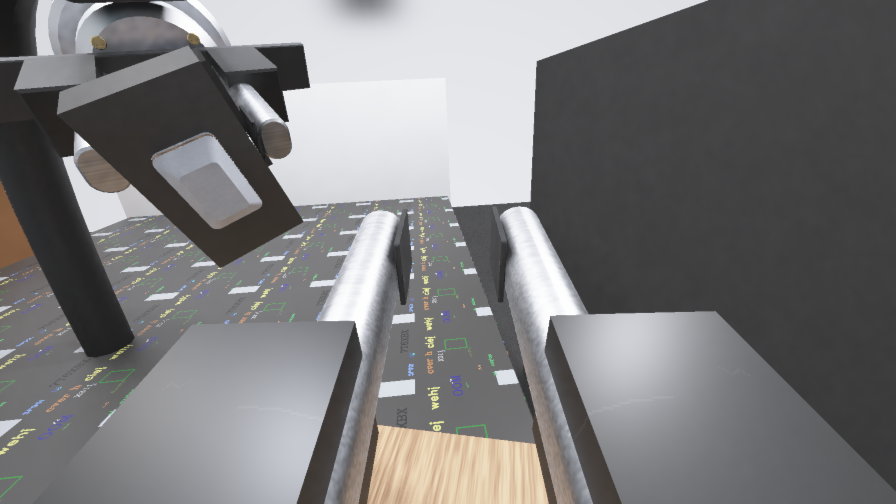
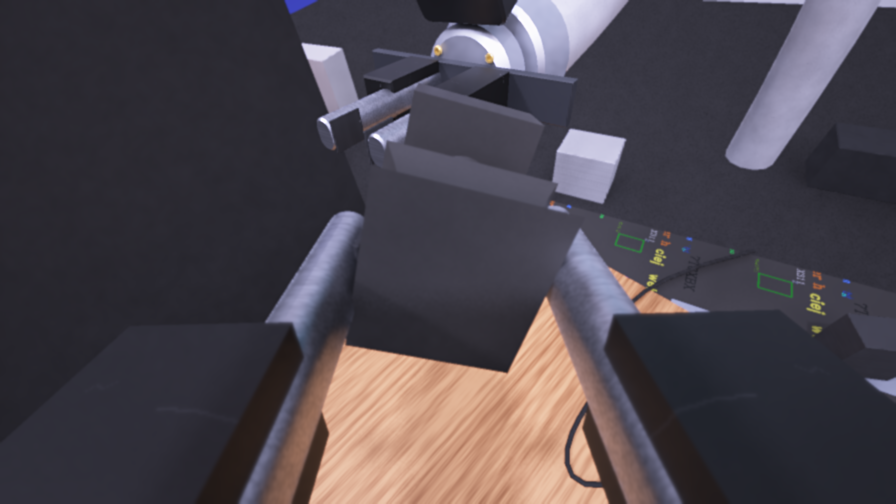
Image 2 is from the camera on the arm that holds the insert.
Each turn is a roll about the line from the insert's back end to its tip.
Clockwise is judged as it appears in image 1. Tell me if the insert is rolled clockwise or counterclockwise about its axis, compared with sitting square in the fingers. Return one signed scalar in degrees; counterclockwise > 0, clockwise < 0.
16
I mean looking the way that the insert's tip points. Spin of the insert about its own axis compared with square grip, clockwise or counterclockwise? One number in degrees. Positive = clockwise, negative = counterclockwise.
16
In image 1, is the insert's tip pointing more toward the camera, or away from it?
toward
